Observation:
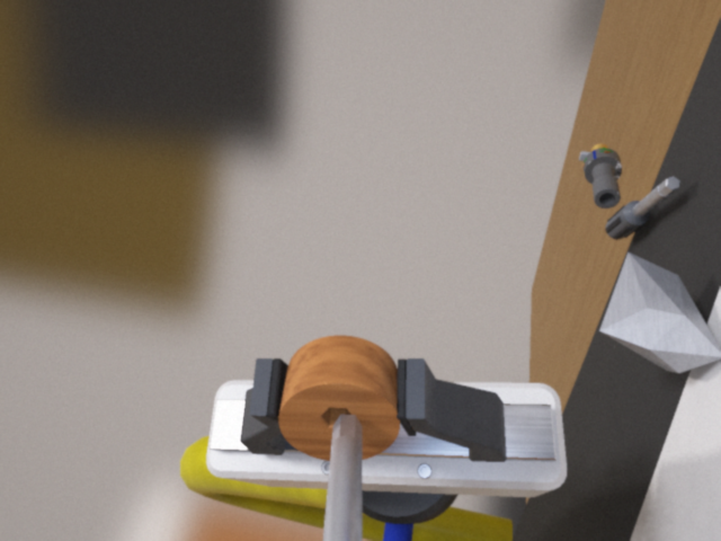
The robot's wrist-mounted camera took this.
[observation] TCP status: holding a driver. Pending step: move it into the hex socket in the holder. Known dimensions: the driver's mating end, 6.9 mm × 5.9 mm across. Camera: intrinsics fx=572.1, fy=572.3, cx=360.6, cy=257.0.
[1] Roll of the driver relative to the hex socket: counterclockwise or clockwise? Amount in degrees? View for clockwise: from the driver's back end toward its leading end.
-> 0°

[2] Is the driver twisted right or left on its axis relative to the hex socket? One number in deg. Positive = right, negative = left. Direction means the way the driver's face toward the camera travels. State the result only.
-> 0

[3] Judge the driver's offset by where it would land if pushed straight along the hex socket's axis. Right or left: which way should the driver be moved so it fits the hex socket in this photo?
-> left

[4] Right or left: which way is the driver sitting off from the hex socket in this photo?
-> right

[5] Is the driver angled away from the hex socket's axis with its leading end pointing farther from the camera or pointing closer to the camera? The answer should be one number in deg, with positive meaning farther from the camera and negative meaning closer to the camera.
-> +21

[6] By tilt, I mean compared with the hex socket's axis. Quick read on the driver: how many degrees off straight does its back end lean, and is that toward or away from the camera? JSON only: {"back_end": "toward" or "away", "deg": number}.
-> {"back_end": "toward", "deg": 21}

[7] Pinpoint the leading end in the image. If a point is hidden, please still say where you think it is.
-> [347, 424]

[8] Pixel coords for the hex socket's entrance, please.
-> [337, 418]

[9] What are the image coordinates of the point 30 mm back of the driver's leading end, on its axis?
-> [343, 510]

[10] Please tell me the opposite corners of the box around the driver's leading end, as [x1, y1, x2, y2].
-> [336, 415, 359, 434]

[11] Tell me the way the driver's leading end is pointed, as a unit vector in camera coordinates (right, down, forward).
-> [0.00, -0.25, 0.97]

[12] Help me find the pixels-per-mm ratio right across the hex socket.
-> 4.2

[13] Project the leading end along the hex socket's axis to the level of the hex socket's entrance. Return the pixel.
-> [348, 418]

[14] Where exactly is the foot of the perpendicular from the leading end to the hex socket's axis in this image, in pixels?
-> [336, 424]
